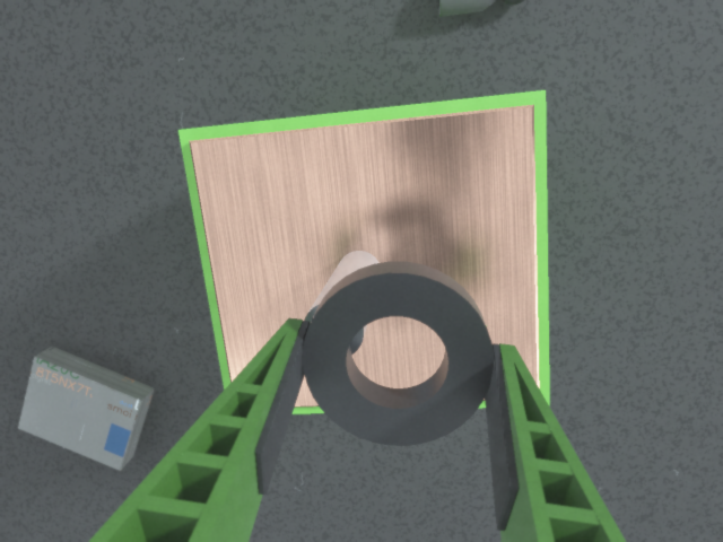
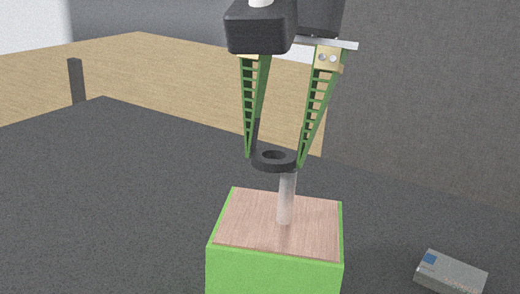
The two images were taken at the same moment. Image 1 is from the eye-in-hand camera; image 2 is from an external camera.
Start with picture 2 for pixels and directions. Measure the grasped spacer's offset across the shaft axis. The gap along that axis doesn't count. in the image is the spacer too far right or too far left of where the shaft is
too far left
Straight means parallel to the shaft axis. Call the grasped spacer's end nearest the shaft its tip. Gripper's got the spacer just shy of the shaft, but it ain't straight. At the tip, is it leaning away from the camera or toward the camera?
Toward
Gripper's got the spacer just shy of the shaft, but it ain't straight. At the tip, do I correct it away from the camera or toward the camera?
Away
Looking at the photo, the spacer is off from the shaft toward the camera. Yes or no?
No
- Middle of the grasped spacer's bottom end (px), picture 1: (397, 346)
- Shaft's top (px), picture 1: (333, 331)
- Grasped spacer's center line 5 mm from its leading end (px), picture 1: (397, 357)
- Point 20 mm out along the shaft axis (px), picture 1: (314, 373)
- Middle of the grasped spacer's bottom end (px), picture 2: (273, 163)
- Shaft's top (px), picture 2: (289, 169)
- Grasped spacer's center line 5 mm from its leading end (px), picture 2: (273, 157)
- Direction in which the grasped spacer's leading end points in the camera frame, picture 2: [-0.05, 0.92, 0.38]
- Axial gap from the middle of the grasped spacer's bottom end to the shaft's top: 1.5 mm
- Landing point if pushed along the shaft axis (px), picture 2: (273, 165)
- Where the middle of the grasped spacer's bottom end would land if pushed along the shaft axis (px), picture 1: (397, 343)
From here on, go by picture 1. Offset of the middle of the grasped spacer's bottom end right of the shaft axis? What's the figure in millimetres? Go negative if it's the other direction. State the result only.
13.5
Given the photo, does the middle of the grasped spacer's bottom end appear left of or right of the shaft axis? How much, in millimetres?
Right, 13.5 mm
